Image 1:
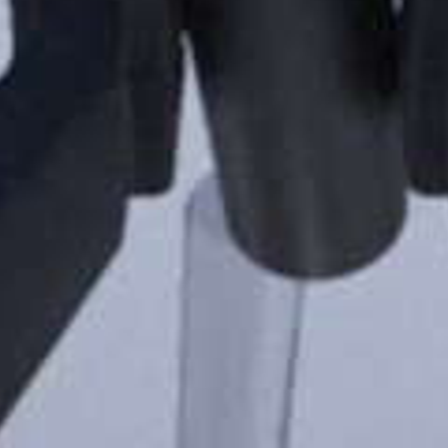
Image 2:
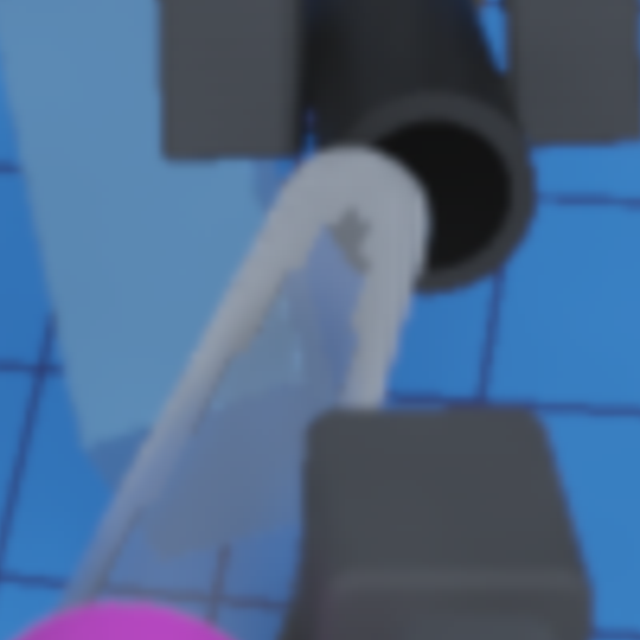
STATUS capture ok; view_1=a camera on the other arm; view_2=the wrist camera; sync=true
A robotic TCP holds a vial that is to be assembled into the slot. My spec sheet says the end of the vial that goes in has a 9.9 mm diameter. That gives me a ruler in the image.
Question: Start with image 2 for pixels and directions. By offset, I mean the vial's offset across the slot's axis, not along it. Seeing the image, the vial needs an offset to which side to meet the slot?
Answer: The right
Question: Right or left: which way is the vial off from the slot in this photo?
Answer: It's off to the left.
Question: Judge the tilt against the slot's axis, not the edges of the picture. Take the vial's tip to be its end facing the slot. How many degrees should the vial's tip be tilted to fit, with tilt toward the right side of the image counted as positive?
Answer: -7.4°
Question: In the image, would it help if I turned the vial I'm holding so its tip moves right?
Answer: No
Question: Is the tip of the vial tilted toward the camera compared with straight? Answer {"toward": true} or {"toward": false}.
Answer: {"toward": false}
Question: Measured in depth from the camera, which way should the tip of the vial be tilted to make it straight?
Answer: Toward the camera
